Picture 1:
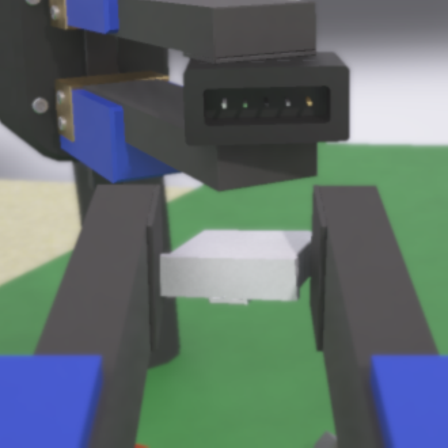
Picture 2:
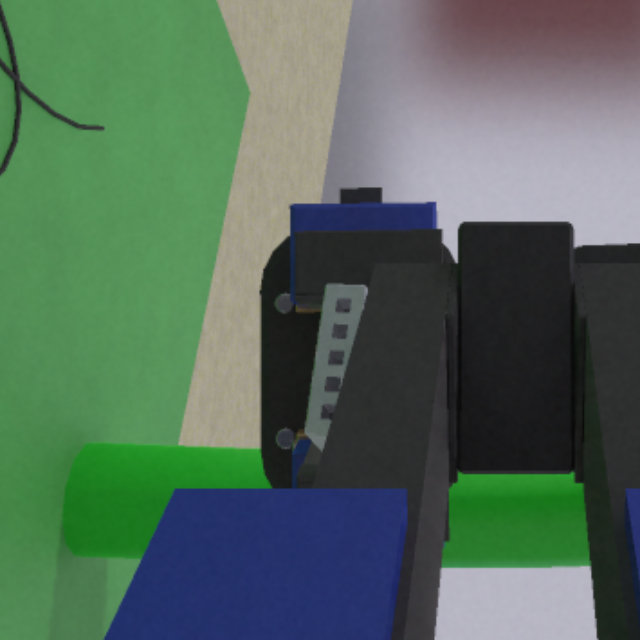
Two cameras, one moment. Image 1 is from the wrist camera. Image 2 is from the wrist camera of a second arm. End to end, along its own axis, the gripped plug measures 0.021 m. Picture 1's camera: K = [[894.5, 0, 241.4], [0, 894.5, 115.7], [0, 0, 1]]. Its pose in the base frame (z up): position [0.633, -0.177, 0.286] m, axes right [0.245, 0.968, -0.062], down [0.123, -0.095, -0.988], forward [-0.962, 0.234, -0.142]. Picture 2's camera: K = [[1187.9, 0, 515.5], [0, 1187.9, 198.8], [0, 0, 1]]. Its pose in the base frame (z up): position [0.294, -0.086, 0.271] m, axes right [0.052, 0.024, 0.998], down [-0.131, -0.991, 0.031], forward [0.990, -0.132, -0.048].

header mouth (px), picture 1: x=267, y=106
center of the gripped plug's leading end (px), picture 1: x=261, y=247
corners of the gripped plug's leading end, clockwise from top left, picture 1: x=202, y=229, x=319, y=230, x=321, y=264, x=205, y=262
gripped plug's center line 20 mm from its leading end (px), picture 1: x=227, y=276
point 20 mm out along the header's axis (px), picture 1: x=270, y=126
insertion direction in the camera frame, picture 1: [0.00, -0.19, 0.98]
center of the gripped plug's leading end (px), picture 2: x=336, y=357
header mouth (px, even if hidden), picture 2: x=515, y=345
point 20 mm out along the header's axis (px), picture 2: x=515, y=344
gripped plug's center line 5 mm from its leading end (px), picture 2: x=342, y=367
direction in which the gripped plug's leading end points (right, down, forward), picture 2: [-0.07, -0.42, -0.90]
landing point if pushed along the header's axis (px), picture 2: x=332, y=358
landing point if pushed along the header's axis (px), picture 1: x=260, y=240
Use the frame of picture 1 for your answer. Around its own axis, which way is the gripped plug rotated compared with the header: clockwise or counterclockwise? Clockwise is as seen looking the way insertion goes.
counterclockwise
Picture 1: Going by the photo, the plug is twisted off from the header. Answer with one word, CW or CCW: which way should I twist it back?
CW
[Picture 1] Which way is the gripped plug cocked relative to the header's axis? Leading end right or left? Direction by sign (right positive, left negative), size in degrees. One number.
18.5
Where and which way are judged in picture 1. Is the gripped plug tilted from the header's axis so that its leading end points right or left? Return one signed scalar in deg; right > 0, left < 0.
18.5
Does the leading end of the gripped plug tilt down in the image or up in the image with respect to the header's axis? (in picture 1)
down
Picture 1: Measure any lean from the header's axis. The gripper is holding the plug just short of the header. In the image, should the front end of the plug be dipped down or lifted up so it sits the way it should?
up
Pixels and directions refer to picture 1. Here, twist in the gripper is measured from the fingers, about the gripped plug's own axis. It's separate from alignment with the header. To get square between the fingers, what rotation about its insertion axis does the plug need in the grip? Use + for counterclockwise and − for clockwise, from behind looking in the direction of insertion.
-4.3°
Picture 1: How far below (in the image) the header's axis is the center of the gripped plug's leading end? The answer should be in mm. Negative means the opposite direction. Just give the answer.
27.3
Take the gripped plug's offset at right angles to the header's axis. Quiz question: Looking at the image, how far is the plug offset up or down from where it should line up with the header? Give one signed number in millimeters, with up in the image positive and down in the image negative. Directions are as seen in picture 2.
-1.9 mm
